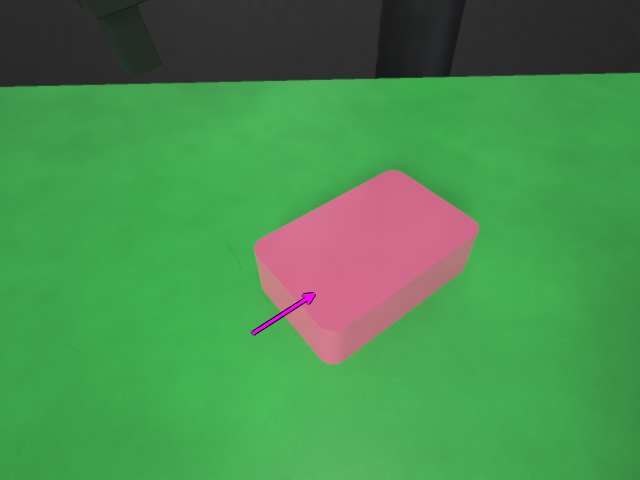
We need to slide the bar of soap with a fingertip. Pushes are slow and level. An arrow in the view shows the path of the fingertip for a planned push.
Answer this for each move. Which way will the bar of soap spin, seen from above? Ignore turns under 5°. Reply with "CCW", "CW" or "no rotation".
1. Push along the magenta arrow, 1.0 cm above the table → no rotation
